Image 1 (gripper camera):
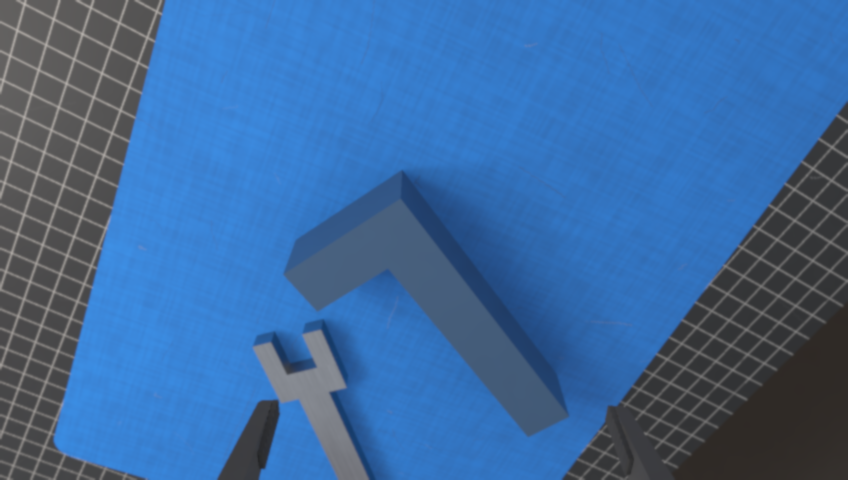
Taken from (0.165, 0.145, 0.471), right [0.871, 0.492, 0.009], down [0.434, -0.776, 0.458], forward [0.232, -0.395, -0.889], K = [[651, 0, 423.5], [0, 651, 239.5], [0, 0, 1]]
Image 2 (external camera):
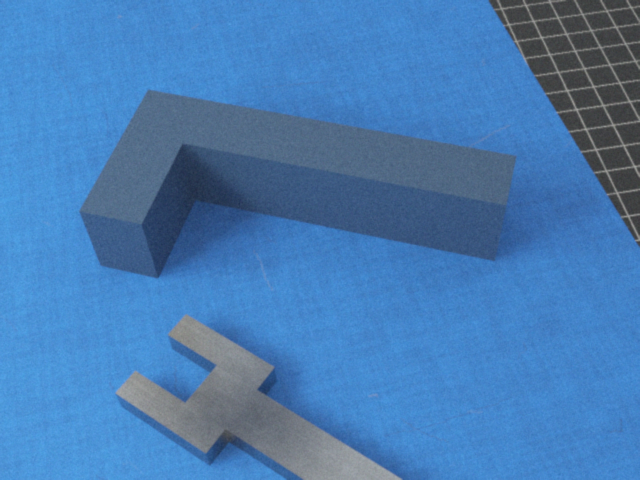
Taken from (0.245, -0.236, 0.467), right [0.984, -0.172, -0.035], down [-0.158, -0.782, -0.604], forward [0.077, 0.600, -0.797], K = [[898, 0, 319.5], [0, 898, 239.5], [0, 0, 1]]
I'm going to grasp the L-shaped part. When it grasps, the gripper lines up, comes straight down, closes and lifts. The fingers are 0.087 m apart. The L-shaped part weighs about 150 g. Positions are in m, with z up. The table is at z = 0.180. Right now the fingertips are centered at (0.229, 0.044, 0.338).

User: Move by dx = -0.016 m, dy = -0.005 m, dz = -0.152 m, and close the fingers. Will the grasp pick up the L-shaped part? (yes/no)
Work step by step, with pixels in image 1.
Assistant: Open fingertips: (304, 178) and (489, 182)
Their height above the table: 0.006 m
Way in: clear.
The fingers overlap it by 0.029 m from their tips.
They meet a corner or a slope.
That's too steep for friction to hold.
Answer: no

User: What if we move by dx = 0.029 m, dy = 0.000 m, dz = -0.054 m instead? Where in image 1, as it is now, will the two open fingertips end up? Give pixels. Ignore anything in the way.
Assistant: (385, 331) and (633, 336)

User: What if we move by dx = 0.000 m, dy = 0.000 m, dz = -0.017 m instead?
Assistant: (290, 366) and (590, 371)
